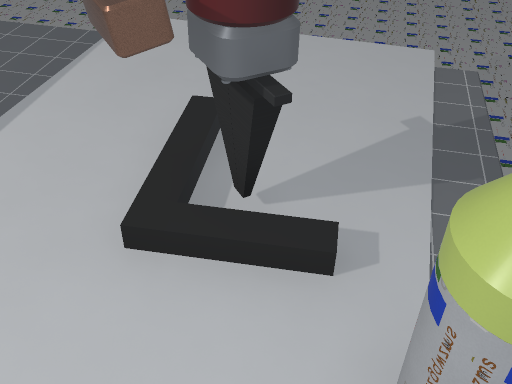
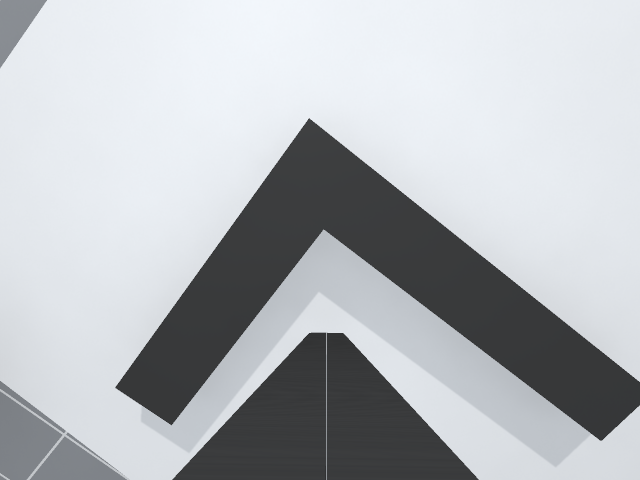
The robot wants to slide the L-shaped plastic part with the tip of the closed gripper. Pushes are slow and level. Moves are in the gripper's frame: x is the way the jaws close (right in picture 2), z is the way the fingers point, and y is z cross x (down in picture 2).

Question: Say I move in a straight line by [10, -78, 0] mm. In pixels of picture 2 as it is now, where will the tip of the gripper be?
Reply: [355, 129]

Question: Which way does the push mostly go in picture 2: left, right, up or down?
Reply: up

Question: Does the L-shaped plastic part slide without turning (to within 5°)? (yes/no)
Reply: no

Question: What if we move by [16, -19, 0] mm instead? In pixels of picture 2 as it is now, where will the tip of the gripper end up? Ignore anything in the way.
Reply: [368, 291]

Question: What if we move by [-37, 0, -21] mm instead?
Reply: [215, 366]
